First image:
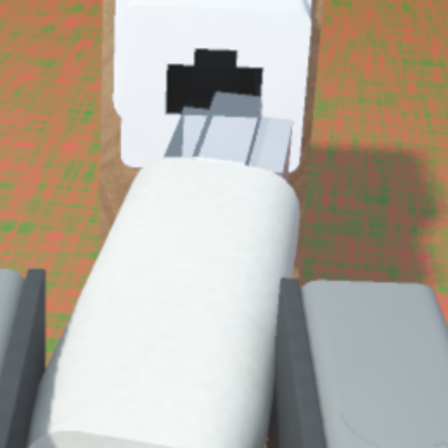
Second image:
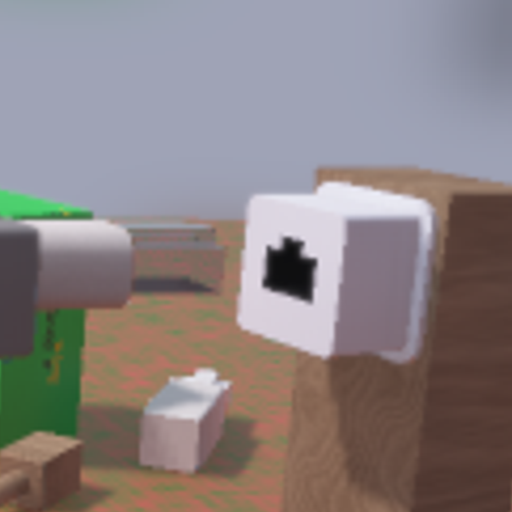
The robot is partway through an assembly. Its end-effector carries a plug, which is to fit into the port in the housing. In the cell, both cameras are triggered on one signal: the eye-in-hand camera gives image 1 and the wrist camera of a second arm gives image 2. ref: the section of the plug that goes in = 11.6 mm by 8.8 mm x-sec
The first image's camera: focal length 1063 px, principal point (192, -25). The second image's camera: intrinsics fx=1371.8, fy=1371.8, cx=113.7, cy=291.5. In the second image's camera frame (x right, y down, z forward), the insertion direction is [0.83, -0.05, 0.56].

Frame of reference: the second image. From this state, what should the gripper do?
Swing the plug's tail end 2° down in the image and 10° towards the camera, pivoting on its tip. Move the plug 0.002 m down in the image and 0.003 m away from the camera. Then guide it straight in.
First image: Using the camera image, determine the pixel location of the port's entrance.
(213, 91)
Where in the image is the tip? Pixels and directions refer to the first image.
(237, 140)
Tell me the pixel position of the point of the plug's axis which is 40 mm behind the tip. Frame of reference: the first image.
(160, 393)
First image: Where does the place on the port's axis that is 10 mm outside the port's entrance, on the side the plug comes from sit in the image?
(215, 127)
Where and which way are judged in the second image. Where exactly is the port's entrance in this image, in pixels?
(289, 274)
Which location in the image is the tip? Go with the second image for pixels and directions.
(206, 262)
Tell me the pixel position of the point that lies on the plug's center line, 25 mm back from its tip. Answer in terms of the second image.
(48, 263)
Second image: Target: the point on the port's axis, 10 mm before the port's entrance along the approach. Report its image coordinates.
(239, 276)
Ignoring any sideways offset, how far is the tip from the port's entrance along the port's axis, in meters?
0.018 m
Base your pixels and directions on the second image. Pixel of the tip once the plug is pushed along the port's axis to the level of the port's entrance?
(299, 258)
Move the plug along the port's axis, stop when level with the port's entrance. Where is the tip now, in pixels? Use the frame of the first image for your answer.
(230, 71)
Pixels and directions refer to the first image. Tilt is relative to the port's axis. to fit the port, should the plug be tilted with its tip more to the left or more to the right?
left
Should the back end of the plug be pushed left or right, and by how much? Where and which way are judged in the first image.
Right, 10°
